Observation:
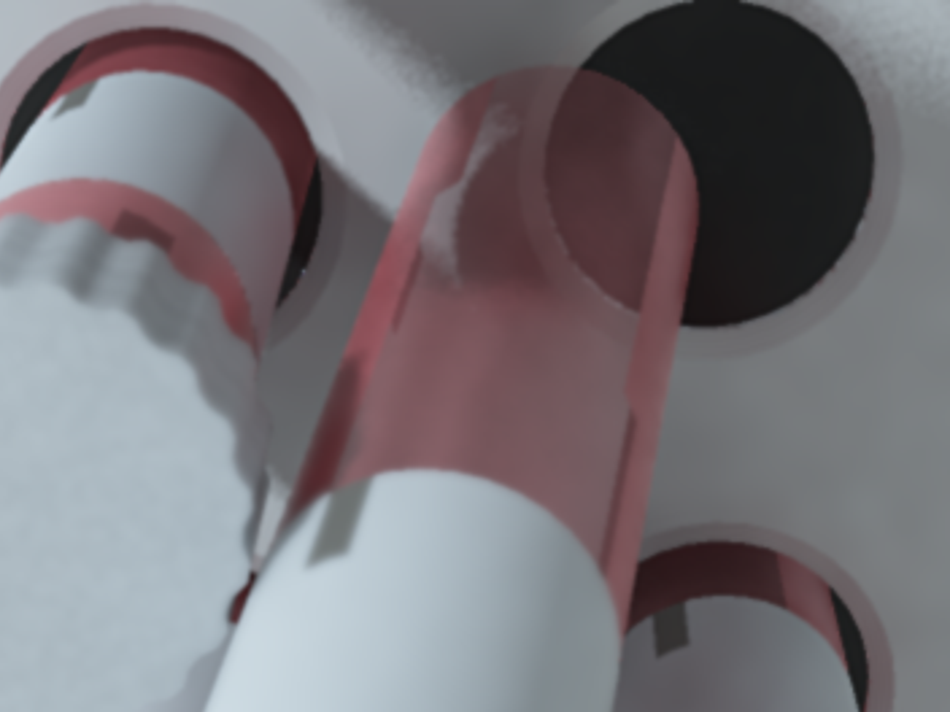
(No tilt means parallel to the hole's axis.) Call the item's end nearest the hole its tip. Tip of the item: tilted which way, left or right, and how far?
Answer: 6° to the right
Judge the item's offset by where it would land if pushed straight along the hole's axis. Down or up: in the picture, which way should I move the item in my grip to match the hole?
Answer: up
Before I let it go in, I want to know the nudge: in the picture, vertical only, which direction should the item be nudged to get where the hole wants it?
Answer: Up
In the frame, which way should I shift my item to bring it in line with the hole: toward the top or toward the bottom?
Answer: top
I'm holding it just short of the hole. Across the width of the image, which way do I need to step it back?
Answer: To the right.
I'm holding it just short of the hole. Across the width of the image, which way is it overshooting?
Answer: To the left.
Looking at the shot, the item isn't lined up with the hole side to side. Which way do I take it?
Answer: Right
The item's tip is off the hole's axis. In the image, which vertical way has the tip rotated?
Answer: Up
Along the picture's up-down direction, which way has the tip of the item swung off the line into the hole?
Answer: Upward
